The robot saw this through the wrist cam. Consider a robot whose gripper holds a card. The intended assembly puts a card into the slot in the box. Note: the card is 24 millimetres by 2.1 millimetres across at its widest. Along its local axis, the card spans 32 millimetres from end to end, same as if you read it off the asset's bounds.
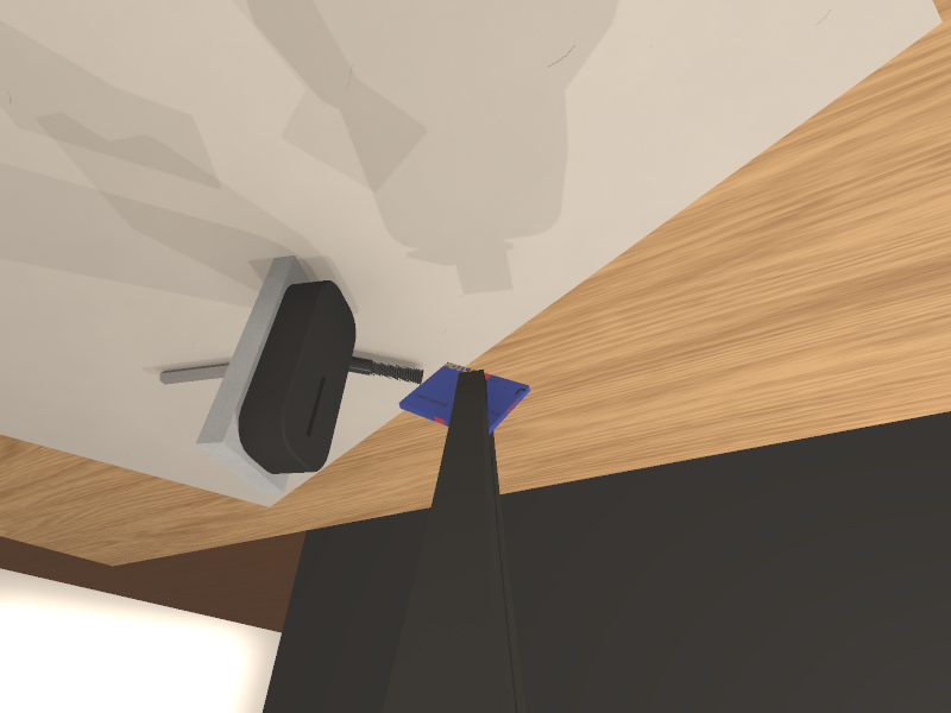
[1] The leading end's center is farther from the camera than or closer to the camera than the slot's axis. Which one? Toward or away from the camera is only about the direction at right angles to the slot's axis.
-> closer

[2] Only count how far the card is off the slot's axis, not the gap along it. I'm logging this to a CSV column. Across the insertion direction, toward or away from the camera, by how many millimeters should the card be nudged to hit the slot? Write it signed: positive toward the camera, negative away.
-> -7.7

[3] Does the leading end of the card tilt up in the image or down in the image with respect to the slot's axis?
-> up

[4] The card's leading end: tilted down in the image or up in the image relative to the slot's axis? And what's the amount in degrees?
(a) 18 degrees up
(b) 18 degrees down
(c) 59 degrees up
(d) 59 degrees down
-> a

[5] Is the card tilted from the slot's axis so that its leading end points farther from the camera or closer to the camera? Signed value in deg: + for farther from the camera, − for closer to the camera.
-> 25

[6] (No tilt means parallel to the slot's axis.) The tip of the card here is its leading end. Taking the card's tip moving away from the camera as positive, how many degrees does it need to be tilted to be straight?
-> -25°

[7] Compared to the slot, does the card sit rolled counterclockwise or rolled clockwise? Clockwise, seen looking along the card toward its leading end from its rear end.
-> clockwise

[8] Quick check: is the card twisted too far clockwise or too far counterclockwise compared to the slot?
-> clockwise

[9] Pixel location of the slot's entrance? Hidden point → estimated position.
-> [316, 404]

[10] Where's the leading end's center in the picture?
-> [424, 384]

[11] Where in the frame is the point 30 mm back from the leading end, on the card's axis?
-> [502, 409]

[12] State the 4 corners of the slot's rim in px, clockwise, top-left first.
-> [322, 373], [325, 377], [309, 437], [306, 434]

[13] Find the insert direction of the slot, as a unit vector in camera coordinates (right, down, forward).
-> [-0.98, 0.08, 0.17]

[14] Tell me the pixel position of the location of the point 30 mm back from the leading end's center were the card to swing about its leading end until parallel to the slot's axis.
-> [518, 376]

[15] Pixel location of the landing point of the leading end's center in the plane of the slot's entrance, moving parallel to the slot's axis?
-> [304, 393]

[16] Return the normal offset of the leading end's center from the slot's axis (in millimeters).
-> 8.8 mm
